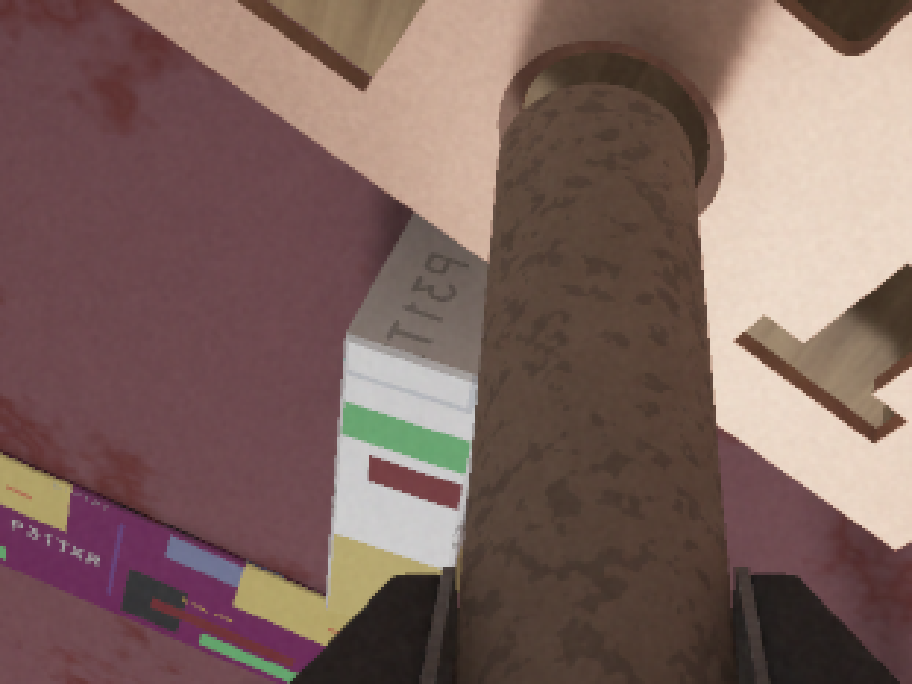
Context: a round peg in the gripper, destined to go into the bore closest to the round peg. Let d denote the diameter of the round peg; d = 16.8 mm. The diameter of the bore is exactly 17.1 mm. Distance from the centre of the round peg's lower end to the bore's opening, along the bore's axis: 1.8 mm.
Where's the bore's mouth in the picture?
(609, 147)
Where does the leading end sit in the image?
(595, 158)
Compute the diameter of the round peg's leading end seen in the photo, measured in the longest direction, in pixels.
155 px
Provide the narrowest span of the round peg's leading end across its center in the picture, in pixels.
130 px
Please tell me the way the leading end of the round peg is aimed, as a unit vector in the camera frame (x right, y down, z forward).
[0.00, -0.73, 0.68]
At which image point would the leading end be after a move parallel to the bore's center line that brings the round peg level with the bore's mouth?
(600, 146)
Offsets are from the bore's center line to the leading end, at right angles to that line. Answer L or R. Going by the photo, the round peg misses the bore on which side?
L
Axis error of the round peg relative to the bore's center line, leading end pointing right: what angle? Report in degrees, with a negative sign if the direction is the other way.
-13
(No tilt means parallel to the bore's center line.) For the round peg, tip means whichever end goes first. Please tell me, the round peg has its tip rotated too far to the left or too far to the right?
Too far to the left.
